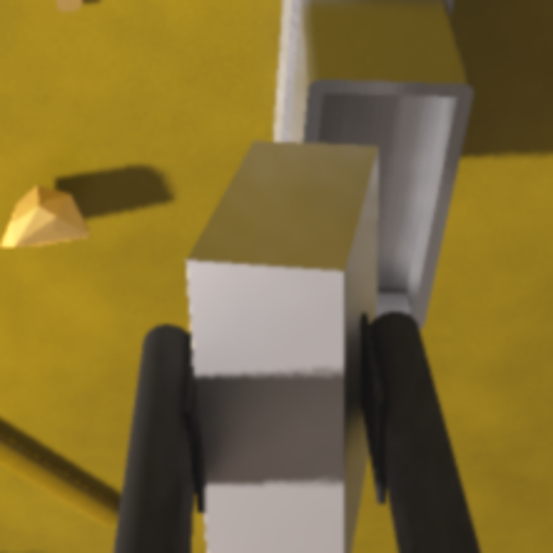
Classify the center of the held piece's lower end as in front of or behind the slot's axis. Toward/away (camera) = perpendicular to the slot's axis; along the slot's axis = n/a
in front

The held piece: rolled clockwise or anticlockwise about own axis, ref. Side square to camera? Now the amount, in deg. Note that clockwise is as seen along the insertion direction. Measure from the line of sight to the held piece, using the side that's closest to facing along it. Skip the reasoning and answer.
anticlockwise, 16°

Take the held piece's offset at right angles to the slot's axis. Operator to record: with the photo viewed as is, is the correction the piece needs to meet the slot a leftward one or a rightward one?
Rightward

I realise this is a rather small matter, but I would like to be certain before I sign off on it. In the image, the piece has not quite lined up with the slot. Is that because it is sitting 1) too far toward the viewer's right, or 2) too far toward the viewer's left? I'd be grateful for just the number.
2

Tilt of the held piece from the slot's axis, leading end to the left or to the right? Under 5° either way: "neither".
right

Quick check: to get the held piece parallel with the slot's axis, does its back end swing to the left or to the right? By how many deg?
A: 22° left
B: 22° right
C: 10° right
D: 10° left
C

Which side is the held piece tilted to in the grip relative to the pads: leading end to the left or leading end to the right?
right

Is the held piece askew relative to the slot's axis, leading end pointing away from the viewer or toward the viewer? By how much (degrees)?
away, 16°

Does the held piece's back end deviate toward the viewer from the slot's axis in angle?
yes

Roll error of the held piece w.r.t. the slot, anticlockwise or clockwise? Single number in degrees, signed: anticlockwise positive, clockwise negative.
6
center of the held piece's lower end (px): (317, 286)
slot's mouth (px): (371, 217)
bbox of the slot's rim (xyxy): [299, 92, 457, 322]
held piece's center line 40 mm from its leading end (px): (271, 430)
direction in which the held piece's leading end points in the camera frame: [0.24, -0.42, 0.88]
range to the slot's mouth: 19.6 cm
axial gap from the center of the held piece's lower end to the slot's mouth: 22 mm
